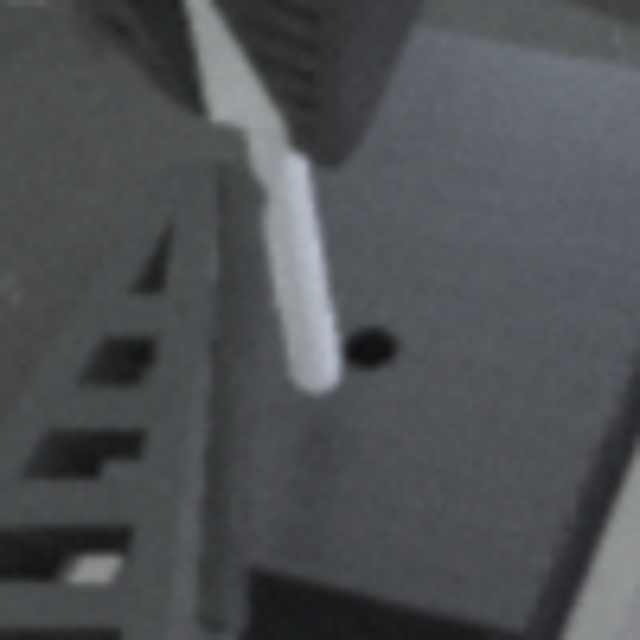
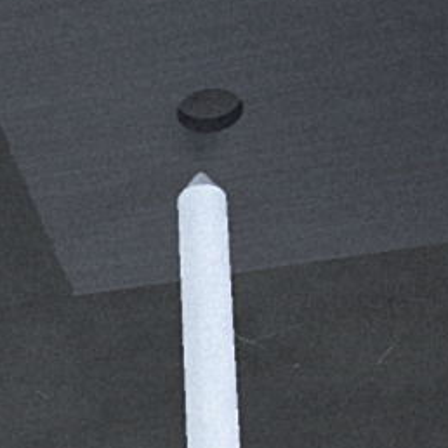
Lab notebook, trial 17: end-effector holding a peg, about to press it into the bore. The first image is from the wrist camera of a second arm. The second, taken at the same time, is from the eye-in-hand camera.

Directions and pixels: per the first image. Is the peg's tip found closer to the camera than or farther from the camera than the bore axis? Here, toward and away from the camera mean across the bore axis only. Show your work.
The first image: tip at (320, 392), bore at (370, 348)
The second image: tip at (200, 176), bore at (210, 111)
Let g be the gap along the axis, d the offset away from the first image's camera, and s the offset to the right in the first image
s ≈ -6.0 mm
In the first image it looks -3.8 mm out along the axis: 0.67 g + 0.74 d + 0.01 s = -3.8
In the second image it looks 6.2 mm out along the axis: 0.78 g - 0.51 d - 0.36 s = 6.2
Solving: g = 1.2 mm, d = -6.1 mm
Answer: Closer
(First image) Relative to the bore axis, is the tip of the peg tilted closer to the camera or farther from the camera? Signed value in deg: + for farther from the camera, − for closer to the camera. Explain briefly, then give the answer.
If it were straight, the peg would be seen about 41° from end-on
It's seen about 43° from end-on
Its rear end leans 43 - 41 = 2° farther from the camera, so its tip points closer to the camera
Answer: -2
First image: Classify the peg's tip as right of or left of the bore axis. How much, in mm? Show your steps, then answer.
Tip at (320, 392), bore at (370, 348)
Gap along the axis ≈ 1.2 mm
Pushed straight in, it lands at (321, 399)
Its miss has a component of 56.3 px left
Scale that way ≈ 9.44 px/mm
Offset = 56.3 / 9.44 = 6.0 mm
Answer: Left, 6.0 mm
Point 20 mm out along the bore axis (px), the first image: (349, 217)
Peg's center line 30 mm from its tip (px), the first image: (282, 182)
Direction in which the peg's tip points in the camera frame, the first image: [0.00, 0.72, 0.70]
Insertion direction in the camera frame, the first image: [0.00, 0.70, 0.71]
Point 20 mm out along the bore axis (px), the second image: (221, 290)
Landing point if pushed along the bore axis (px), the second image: (200, 166)
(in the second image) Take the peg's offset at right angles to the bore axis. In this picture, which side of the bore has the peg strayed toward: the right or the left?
It has strayed toward the left.
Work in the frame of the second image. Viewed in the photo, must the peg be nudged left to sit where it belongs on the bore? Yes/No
No
